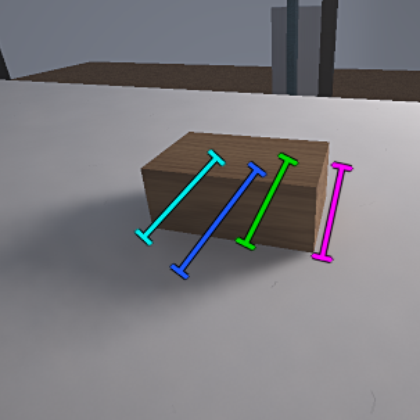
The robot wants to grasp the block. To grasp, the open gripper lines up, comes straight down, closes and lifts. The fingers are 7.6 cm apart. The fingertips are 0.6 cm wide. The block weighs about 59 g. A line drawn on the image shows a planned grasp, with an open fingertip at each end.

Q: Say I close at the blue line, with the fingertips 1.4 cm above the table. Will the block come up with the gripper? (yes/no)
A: no
